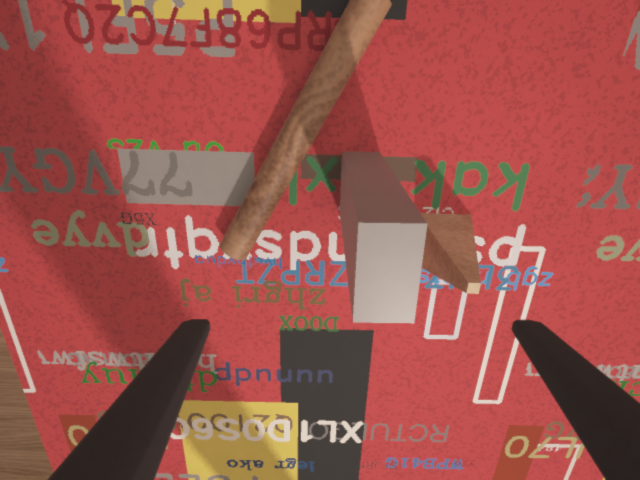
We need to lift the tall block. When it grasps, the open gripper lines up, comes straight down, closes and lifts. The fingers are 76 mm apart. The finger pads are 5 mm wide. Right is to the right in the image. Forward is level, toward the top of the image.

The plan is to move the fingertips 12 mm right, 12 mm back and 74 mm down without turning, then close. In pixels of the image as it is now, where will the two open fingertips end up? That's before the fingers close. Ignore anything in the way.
(284, 245) and (458, 246)

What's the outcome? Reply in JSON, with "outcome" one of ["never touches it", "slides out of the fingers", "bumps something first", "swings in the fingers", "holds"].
{"outcome": "holds"}
